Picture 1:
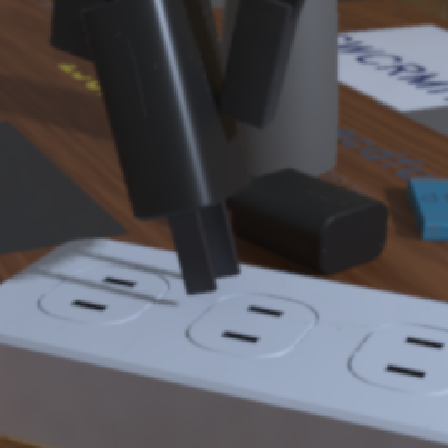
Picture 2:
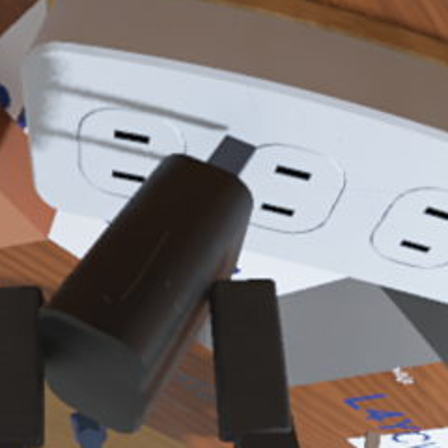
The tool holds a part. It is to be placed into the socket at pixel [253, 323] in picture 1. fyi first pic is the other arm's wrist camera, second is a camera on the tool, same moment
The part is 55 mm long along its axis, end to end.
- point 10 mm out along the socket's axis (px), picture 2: [281, 230]
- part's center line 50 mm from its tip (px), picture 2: [104, 357]
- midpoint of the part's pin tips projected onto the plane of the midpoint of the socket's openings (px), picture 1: [214, 298]
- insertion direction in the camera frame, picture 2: [0.22, -0.88, 0.41]
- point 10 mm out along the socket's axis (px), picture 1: [253, 276]
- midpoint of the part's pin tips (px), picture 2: [236, 166]
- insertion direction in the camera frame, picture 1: [-0.03, 0.82, 0.58]
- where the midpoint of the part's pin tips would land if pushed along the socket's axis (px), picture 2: [237, 155]
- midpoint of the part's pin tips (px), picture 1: [214, 285]
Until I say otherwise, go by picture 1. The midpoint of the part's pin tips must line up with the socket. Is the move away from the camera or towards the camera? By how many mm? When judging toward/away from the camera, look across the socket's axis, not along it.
towards, 11.5 mm
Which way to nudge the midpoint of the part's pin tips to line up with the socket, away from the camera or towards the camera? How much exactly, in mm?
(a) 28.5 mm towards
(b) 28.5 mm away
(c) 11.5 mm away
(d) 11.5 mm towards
d
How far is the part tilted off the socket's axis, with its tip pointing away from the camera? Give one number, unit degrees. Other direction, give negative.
-13
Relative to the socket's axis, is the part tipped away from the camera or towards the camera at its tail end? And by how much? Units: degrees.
away, 13°
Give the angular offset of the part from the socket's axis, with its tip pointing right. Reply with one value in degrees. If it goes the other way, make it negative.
14
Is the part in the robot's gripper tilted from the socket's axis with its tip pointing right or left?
right
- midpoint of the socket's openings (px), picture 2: [285, 192]
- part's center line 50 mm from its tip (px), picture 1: [151, 23]
